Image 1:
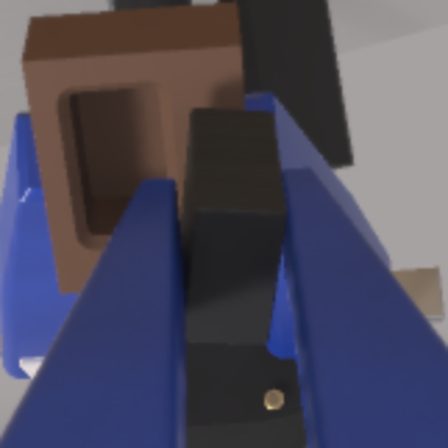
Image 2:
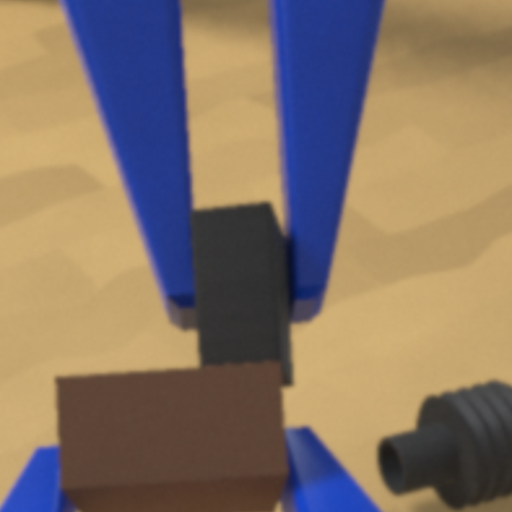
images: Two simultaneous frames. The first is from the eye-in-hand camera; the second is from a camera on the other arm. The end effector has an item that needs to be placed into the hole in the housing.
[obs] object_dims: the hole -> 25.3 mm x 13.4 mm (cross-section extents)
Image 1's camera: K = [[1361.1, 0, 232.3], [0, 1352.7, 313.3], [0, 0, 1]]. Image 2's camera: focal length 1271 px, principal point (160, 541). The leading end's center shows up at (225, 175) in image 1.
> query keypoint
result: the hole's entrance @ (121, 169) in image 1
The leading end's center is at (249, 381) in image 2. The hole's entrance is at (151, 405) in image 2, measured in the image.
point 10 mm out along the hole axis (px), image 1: (120, 203)
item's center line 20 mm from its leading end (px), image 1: (231, 259)
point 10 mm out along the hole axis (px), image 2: (147, 343)
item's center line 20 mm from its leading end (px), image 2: (241, 253)
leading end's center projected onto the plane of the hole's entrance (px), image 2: (250, 397)
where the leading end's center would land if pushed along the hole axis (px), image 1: (225, 167)
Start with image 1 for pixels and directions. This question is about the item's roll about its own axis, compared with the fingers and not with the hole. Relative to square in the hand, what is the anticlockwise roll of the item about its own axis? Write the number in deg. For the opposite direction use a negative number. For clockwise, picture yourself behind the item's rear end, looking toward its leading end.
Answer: -8
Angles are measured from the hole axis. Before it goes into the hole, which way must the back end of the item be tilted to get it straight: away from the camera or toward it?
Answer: The back end must be tilted 6° toward the camera.
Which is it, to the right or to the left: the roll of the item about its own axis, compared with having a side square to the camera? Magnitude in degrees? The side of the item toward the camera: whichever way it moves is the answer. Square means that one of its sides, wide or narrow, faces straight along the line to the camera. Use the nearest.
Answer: right, 8 degrees
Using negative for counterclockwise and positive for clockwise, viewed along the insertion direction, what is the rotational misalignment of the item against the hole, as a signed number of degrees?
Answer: +8°
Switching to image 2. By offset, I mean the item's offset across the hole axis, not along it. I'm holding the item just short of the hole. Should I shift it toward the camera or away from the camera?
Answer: I should shift it away from the camera.
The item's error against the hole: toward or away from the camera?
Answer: Toward
